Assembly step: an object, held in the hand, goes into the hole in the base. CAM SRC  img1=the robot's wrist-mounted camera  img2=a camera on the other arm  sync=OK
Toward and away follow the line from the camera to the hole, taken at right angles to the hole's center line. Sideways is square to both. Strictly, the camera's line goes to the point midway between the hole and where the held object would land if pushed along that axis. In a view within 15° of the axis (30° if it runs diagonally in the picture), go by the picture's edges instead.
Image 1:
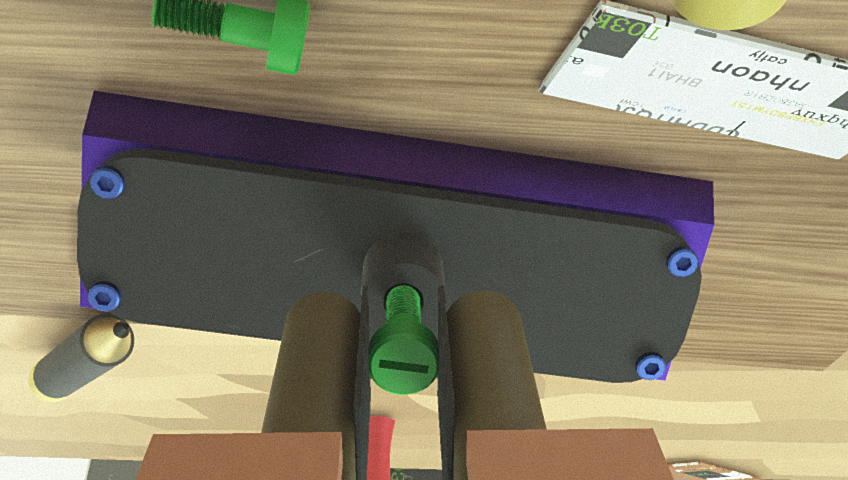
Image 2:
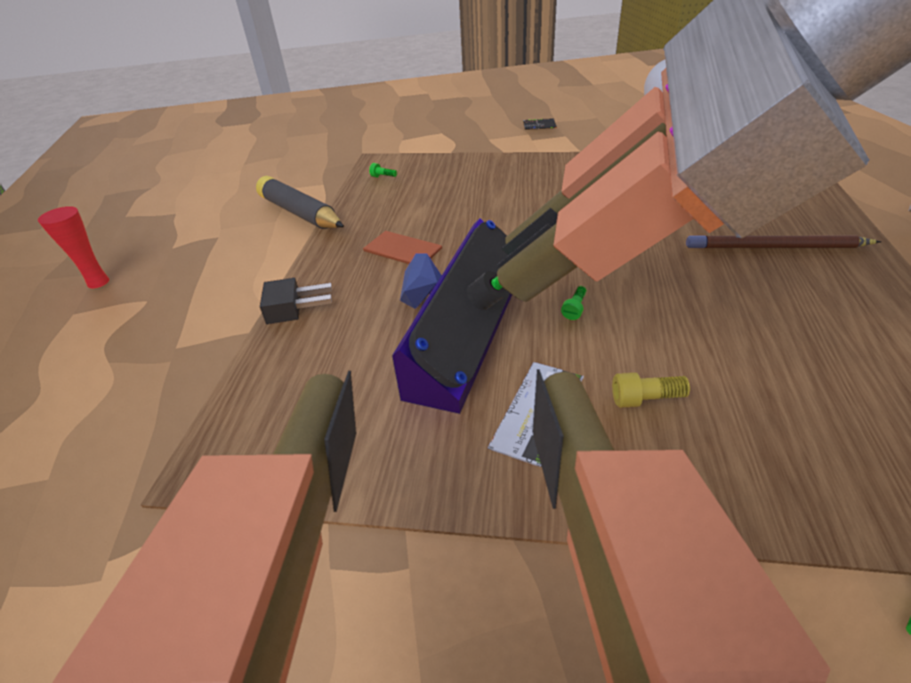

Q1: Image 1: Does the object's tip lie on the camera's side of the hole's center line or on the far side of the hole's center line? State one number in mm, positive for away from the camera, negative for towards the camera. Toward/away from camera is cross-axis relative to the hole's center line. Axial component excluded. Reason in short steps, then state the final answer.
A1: Image 1: tip at x=403, y=299, hole at x=403, y=301
Image 2: tip at x=496, y=284, hole at x=495, y=284
Let g be the gap along the axis, d the offset away from image 1's camera, and s the offset to the right in image 1
s ≈ 0.0 mm
In image 1 it looks -0.4 mm out along the axis: 0.47 g + 0.88 d = -0.4
In image 2 it looks 0.3 mm out along the axis: 0.81 g - 0.25 d - 0.52 s = 0.3
Solving: g = 0.2 mm, d = -0.6 mm
Answer: -0.6

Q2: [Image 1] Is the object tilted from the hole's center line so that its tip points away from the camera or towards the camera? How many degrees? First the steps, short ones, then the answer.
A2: If it were straight, the object would be seen about 28° from end-on
It's seen about 28° from end-on
Its tail end leans 28 - 28 = 0°
Answer: 0°

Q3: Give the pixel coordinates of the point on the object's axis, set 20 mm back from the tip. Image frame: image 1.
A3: x=403, y=358

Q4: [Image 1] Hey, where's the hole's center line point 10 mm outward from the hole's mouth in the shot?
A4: x=403, y=330

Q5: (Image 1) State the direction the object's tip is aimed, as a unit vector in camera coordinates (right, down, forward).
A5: [-0.02, -0.41, 0.91]

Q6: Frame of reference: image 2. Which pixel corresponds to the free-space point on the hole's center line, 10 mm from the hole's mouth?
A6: x=508, y=273

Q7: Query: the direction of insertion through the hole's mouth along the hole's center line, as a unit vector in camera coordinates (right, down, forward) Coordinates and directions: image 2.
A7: [-0.60, 0.43, 0.67]

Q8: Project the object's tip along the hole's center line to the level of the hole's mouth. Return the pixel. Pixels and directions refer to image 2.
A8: x=496, y=284

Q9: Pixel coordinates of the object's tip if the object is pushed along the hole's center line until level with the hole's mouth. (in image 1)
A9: x=403, y=299

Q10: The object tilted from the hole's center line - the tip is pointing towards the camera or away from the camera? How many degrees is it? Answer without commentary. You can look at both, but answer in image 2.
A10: 0°
